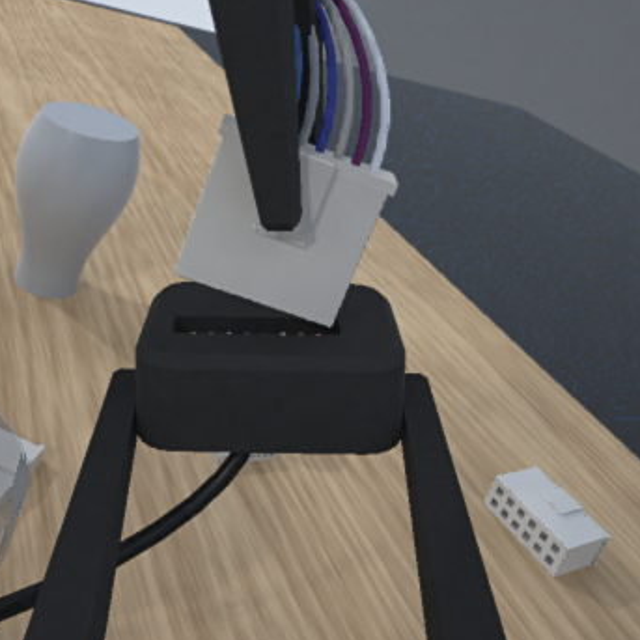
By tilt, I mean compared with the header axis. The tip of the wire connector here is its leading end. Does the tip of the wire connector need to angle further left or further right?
Further right
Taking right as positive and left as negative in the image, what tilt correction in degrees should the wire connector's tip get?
19.1°
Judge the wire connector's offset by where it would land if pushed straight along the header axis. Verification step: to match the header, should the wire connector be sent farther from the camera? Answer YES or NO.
YES
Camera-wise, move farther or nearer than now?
Farther
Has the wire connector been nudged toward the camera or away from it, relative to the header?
Toward it
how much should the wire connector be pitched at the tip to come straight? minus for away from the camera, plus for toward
+2.2°
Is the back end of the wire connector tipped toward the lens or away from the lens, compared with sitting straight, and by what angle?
Toward the lens, 2.2°
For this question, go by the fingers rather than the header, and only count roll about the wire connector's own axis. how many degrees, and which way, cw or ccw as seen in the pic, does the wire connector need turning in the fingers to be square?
16.6° cw
